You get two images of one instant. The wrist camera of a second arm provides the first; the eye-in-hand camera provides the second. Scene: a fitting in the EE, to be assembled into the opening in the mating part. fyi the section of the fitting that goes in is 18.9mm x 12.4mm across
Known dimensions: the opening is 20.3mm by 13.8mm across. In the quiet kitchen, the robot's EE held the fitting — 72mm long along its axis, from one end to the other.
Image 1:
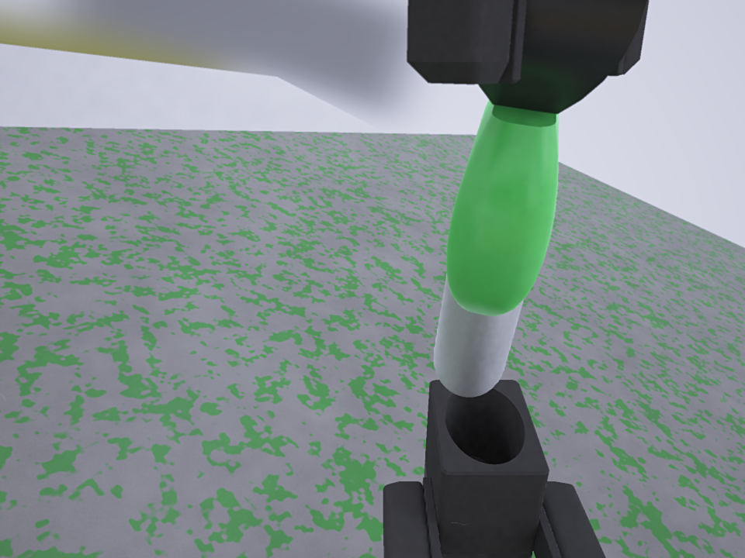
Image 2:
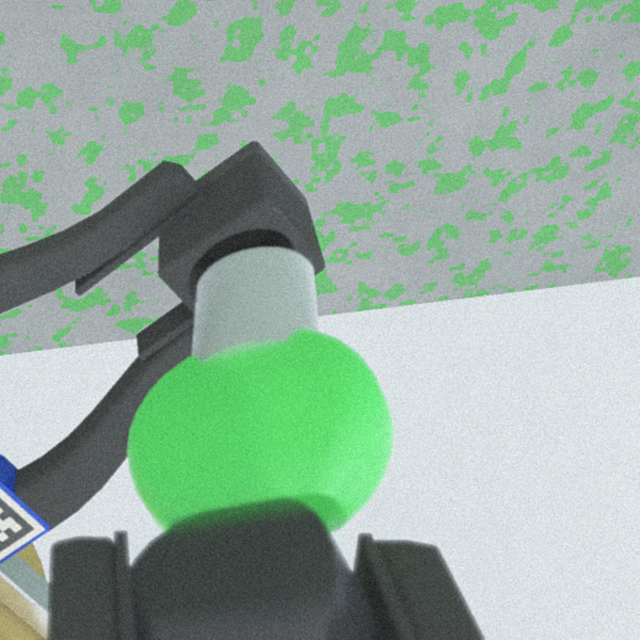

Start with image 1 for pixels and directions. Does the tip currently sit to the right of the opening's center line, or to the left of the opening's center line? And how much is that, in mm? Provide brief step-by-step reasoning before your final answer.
Tip at [468, 359], opening at [484, 421]
Gap along the axis ≈ 10.5 mm
Pushed straight in, it lands at [464, 405]
Its miss has a component of 21.4 px to the left
Scale that way ≈ 5.67 px/mm
Offset = 21.4 / 5.67 = 3.8 mm
=> 3.8 mm left

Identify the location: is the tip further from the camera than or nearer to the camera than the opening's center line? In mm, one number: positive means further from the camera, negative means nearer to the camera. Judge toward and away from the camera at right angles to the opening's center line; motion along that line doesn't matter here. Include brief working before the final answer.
Image 1: tip at [468, 359], opening at [484, 421]
Image 2: tip at [254, 278], opening at [240, 270]
Let g be the gap along the axis, d the offset away from image 1's camera, and s the offset to the right in image 1
s ≈ -3.8 mm
In image 1 it looks 10.0 mm out along the axis: 0.75 g + 0.66 d + 0.02 s = 10.0
In image 2 it looks 2.0 mm across the axis (right is positive): 0.95 d + 0.31 s = 2.0
Solving: g = 10.5 mm, d = 3.3 mm
=> +3.3

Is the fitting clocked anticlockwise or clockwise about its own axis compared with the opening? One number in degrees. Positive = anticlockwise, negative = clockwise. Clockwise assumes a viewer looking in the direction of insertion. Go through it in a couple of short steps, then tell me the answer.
Across its tip, its midline runs from [435, 351] to [502, 366]
Matched to the opening, that would run from [435, 357] to [501, 360]
So it's rolled about 15° clockwise
=> -15

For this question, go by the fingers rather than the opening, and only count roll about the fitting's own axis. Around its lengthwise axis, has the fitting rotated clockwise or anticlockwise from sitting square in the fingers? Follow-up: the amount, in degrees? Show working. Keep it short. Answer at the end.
Across its tip, its midline runs from [435, 351] to [502, 366]
Square in the fingers, that would run from [442, 342] to [497, 376]
So it's rolled about 28° anticlockwise
=> 28 deg anticlockwise

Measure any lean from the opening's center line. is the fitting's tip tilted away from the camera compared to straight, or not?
yes

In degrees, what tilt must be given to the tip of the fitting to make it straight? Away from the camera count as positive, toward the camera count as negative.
-7°

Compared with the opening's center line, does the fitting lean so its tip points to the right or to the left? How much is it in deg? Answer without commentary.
5 deg left

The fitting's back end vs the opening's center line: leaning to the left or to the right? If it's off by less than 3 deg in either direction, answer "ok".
Right
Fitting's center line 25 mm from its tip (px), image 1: [495, 238]
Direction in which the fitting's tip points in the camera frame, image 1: [-0.06, 0.80, 0.59]
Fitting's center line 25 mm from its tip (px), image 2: [254, 392]
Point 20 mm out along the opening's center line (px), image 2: [249, 338]
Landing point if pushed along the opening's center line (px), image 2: [249, 246]

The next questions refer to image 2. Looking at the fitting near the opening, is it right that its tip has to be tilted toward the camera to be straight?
No

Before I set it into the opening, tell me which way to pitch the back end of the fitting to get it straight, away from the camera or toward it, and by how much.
Toward the camera by 7°

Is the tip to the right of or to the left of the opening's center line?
Right

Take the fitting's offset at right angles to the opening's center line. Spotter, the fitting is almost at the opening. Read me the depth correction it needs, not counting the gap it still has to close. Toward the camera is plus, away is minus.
-4.6 mm

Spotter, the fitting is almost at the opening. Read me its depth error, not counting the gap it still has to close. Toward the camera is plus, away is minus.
+4.6 mm
